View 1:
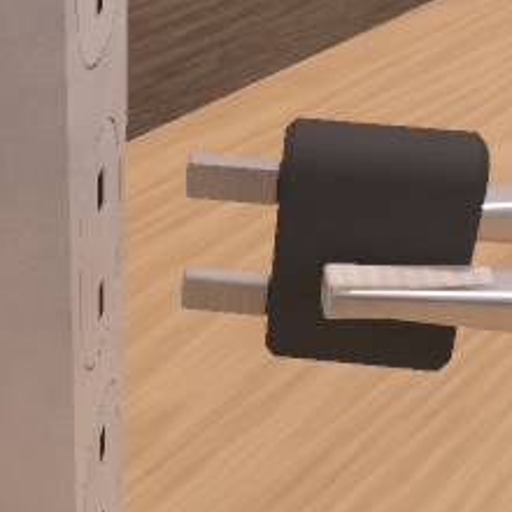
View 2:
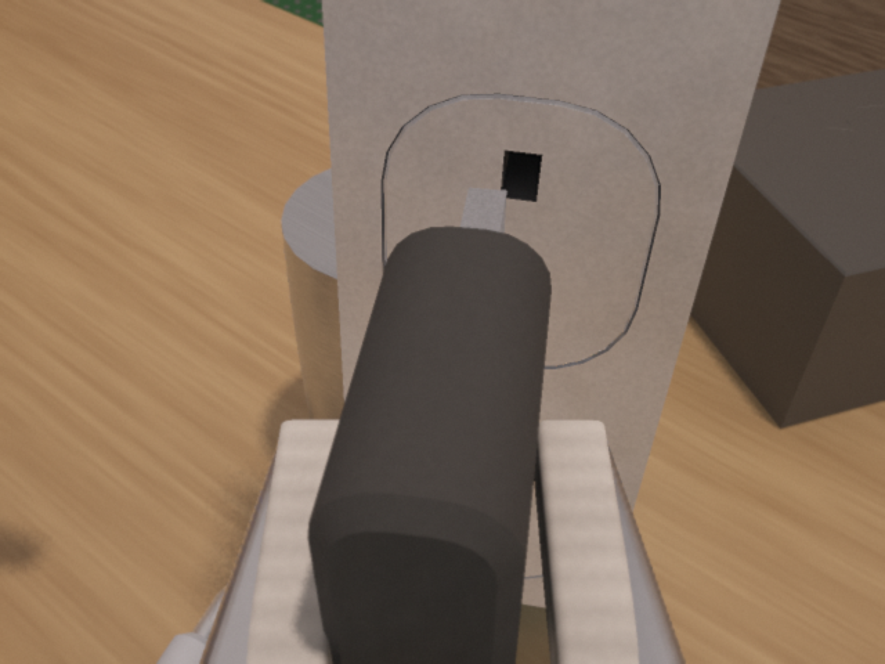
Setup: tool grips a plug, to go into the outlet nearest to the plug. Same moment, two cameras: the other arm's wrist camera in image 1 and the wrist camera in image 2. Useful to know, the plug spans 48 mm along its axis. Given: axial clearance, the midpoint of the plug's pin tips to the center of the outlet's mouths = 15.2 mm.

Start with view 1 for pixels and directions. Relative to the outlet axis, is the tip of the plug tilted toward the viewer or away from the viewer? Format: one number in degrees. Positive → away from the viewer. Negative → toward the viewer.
-1
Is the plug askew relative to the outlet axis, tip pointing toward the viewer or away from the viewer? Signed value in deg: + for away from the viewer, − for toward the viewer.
-1
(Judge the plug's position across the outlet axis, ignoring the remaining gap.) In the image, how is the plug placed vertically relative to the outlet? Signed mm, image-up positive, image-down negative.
+3.7 mm
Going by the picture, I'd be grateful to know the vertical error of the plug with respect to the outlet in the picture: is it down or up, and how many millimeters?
Up, 3.7 mm
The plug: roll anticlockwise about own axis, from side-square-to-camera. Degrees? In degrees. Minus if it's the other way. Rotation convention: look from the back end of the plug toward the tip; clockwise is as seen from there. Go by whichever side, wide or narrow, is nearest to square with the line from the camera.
29
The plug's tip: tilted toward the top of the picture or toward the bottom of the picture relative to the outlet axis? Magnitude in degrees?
1 deg down
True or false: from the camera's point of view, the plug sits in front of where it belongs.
True
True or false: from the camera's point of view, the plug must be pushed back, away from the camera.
True
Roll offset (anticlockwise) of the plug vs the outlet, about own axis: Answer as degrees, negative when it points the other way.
2
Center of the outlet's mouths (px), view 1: (101, 246)
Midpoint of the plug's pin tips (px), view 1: (185, 233)
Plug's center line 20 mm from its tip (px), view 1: (300, 243)
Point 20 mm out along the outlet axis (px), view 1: (212, 257)
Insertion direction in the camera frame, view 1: [-0.99, -0.11, 0.09]
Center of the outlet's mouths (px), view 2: (513, 247)
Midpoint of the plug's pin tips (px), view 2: (484, 289)
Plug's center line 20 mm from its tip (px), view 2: (461, 417)
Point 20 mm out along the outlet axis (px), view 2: (493, 352)
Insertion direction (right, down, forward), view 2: [0.17, -0.67, 0.72]
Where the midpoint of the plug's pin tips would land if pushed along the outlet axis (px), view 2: (500, 212)
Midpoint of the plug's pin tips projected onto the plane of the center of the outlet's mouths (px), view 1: (98, 224)
